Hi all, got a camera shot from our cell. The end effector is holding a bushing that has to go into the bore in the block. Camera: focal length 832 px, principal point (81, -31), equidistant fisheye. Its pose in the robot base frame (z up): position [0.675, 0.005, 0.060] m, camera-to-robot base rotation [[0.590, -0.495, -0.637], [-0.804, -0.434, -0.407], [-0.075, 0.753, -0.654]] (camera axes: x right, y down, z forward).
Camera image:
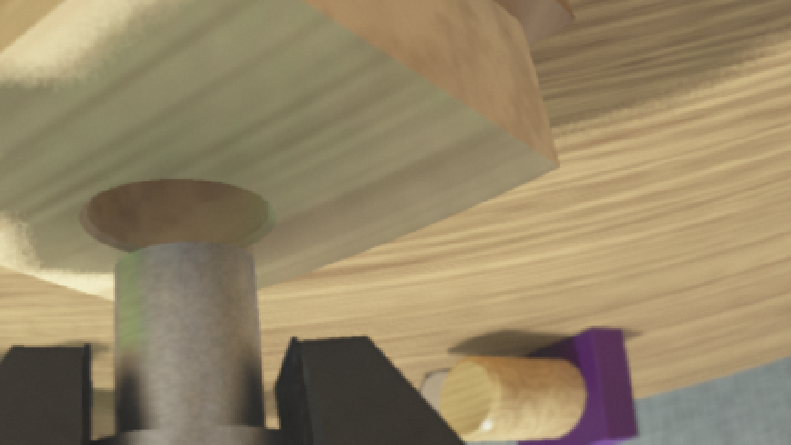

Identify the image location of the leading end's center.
(184, 267)
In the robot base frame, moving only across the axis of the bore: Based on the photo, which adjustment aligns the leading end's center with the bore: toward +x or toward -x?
+x
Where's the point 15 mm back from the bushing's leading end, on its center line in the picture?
(189, 407)
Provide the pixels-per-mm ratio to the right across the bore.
10.2
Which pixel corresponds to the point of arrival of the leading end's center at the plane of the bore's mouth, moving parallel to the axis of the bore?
(184, 248)
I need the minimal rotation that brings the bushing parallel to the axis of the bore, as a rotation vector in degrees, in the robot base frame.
[-3, -2, 0]
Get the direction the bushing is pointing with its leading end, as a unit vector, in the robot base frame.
[-0.04, 0.04, -1.00]
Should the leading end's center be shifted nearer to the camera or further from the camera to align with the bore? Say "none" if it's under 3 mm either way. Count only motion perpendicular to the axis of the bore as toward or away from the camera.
Nearer
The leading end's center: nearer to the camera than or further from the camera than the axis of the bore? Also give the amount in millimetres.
Further, 6.9 mm
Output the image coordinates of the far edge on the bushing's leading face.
(183, 290)
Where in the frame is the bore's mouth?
(177, 222)
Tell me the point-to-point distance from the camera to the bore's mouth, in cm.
8.3 cm
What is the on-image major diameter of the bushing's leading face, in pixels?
140 px
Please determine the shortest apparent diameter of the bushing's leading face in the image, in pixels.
48 px
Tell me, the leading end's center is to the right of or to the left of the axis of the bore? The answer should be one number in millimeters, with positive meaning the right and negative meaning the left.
0.8
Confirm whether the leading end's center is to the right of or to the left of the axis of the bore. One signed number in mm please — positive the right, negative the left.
0.8
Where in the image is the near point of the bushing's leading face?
(185, 241)
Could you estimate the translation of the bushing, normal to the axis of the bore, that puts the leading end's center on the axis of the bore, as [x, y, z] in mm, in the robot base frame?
[4.6, 5.2, 0.0]
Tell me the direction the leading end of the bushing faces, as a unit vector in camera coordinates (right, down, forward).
[0.02, -0.75, 0.66]
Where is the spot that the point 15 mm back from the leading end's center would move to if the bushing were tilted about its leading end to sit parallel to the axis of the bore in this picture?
(180, 407)
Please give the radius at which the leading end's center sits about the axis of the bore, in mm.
7.0 mm
